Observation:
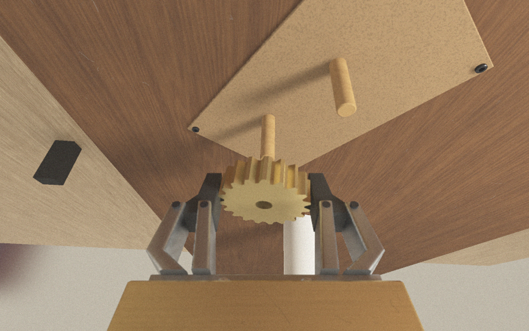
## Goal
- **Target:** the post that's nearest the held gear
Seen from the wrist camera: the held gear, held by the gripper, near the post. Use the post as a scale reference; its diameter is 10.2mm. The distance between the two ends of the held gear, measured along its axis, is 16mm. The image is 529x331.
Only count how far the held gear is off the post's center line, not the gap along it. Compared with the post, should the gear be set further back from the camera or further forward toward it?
Further back
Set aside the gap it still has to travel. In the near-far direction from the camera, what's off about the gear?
It's too near the camera.
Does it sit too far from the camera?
No.
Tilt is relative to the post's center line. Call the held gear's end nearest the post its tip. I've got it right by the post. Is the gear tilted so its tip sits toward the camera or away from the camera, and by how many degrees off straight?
Tip away from the camera, 5°
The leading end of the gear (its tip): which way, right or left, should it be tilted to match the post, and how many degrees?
Left, 4°
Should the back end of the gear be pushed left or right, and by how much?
Right, 4°
